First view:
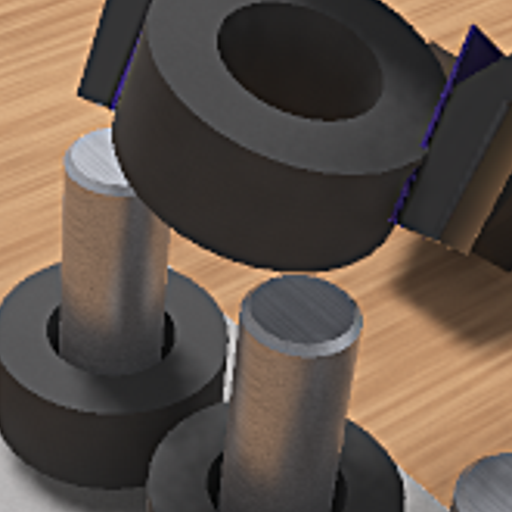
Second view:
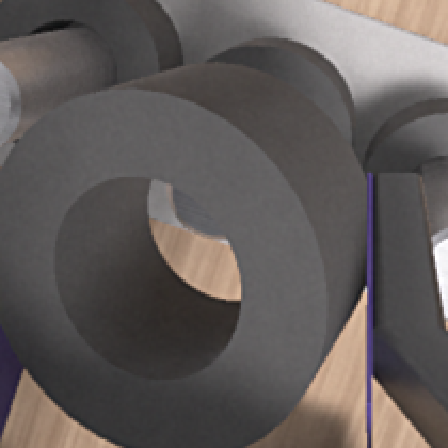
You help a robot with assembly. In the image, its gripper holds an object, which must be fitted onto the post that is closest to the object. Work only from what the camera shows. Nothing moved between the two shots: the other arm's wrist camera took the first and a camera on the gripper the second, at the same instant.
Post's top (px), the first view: (302, 308)
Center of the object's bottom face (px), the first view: (257, 161)
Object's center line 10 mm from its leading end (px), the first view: (278, 111)
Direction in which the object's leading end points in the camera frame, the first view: [-0.26, 0.64, 0.72]
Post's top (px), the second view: (217, 191)
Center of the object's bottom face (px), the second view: (224, 217)
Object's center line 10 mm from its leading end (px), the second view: (188, 245)
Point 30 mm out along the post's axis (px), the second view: (165, 258)
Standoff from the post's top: 28.3 mm
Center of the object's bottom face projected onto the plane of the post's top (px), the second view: (260, 163)
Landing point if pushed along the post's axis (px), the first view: (241, 306)
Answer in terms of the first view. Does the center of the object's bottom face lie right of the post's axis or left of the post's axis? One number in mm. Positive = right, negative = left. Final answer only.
-9.6
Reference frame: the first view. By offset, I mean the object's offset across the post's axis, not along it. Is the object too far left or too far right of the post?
left
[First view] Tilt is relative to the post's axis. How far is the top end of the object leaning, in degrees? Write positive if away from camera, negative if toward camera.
-5°
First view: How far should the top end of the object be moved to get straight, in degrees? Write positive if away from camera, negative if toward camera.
+5°
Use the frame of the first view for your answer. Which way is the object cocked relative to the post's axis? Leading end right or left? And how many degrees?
Left, 13°
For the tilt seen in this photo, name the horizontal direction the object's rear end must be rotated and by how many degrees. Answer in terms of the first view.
Left, 13°
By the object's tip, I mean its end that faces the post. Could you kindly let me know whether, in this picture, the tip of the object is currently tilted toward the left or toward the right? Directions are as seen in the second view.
The tip is tilted toward the right.
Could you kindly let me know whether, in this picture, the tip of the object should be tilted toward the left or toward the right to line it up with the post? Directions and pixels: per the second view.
The tip should be tilted toward the left.
